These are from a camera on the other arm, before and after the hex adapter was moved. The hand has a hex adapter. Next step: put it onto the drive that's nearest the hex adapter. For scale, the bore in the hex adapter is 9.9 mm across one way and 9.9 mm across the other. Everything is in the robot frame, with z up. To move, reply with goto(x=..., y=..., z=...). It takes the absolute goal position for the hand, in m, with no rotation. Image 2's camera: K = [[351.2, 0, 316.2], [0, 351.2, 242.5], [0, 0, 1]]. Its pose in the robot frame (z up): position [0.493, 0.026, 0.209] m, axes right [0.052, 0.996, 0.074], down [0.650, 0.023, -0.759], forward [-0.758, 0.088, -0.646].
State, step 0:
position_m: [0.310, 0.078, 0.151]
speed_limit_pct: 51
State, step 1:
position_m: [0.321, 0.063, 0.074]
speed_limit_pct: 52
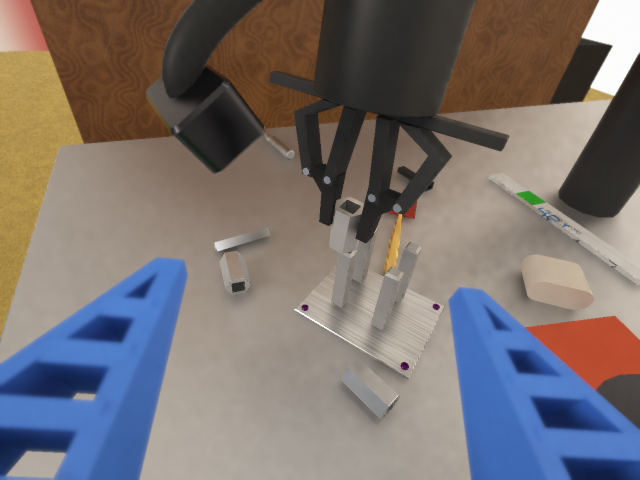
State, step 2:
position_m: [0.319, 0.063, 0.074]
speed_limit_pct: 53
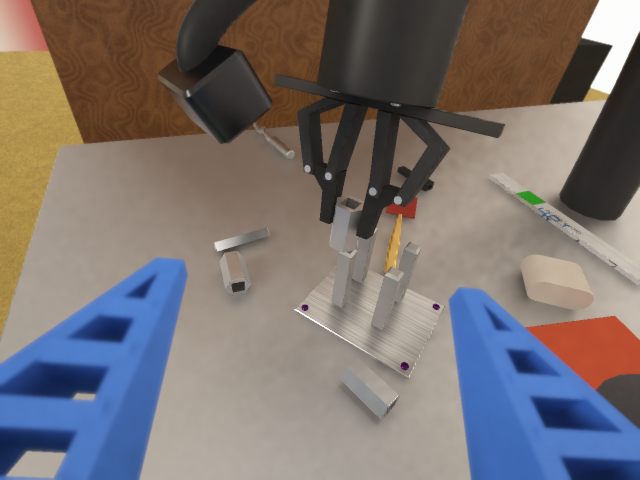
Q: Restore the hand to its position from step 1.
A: goto(x=0.321, y=0.063, z=0.074)
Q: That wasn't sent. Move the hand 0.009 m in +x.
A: goto(x=0.328, y=0.063, z=0.074)
